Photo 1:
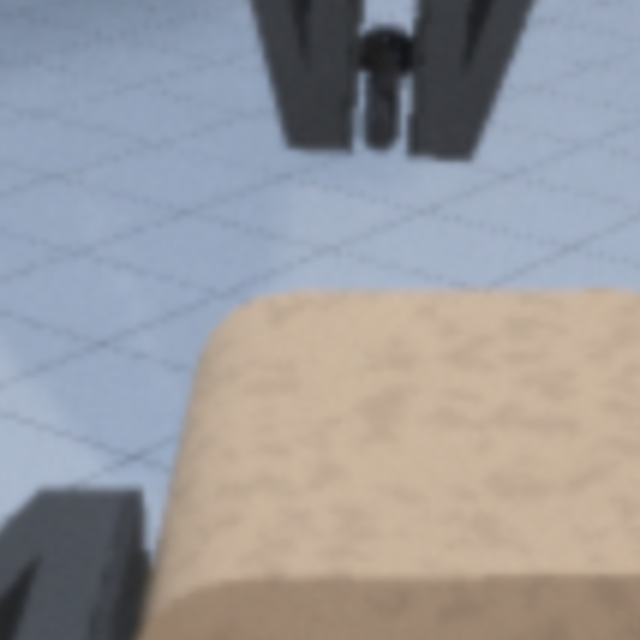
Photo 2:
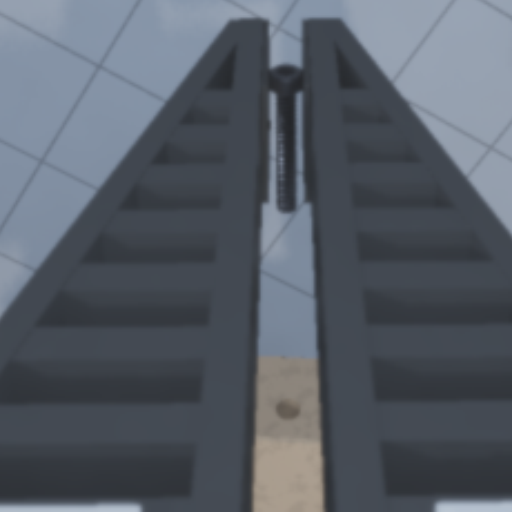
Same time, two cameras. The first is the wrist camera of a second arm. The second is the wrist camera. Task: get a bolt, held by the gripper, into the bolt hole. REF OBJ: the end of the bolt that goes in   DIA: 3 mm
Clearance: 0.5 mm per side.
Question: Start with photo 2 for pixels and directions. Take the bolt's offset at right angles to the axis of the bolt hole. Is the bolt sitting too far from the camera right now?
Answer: No
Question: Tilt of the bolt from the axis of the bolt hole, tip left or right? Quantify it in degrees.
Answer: 0.0°
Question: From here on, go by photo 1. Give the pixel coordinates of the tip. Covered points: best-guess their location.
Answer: (380,134)
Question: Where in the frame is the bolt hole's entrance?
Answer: (364,375)
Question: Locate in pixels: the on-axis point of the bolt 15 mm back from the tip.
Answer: (384,75)
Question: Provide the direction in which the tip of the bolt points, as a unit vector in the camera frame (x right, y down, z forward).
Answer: [-0.01, 0.42, -0.91]
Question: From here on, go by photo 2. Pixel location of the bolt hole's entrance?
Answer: (288,409)
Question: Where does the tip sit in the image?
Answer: (286,208)
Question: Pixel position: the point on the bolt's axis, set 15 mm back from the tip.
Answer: (286,118)
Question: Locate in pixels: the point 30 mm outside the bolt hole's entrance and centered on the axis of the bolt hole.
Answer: (287,265)
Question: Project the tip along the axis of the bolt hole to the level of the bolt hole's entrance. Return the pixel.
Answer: (287,415)
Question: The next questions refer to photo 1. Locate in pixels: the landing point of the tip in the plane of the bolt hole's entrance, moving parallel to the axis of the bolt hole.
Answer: (364,358)
